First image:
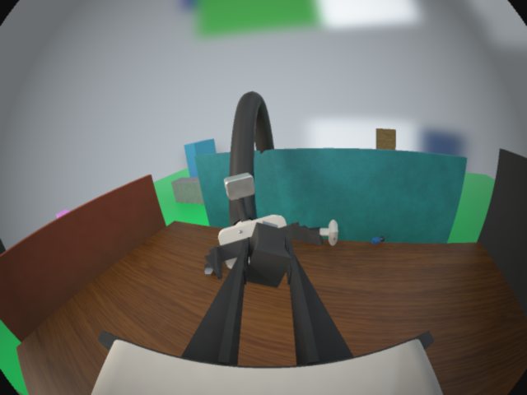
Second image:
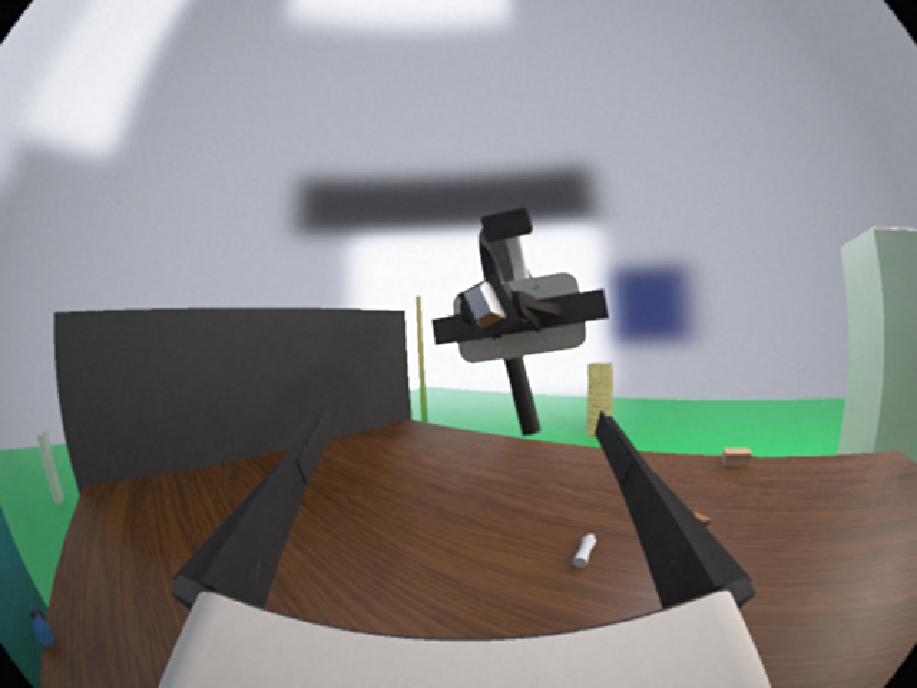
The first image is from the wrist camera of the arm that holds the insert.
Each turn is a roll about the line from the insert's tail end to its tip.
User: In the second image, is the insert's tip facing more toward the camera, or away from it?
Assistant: Toward
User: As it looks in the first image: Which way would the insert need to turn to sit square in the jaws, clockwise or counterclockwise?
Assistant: Counterclockwise
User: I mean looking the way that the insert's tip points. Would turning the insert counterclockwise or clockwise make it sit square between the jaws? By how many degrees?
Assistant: Counterclockwise, 17°
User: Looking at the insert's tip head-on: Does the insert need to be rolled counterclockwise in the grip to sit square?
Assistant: No
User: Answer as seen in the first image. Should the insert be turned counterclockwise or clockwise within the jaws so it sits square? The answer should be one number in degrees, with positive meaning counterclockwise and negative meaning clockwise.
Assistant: 17
